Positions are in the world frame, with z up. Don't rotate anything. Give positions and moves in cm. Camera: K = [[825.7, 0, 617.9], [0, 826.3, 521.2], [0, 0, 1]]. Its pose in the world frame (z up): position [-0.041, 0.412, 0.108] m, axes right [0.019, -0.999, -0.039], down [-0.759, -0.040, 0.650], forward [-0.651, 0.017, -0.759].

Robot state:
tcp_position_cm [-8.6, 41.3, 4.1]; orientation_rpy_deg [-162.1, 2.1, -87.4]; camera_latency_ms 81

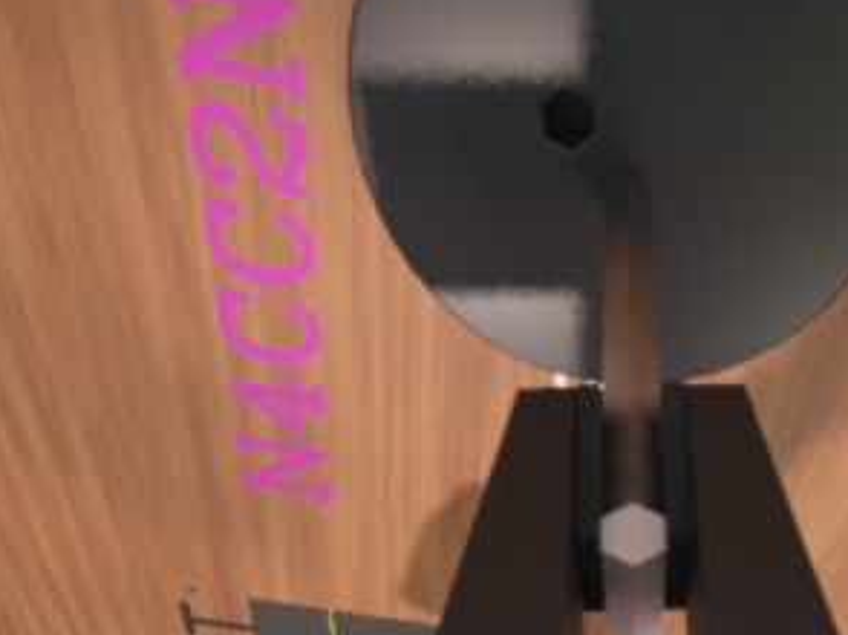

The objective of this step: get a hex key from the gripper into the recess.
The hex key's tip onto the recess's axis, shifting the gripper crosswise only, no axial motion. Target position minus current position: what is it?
[0.8, 0.7, 0.0]
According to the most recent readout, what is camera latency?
81 ms
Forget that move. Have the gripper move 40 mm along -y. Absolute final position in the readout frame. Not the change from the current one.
[-8.6, 37.3, 4.1]
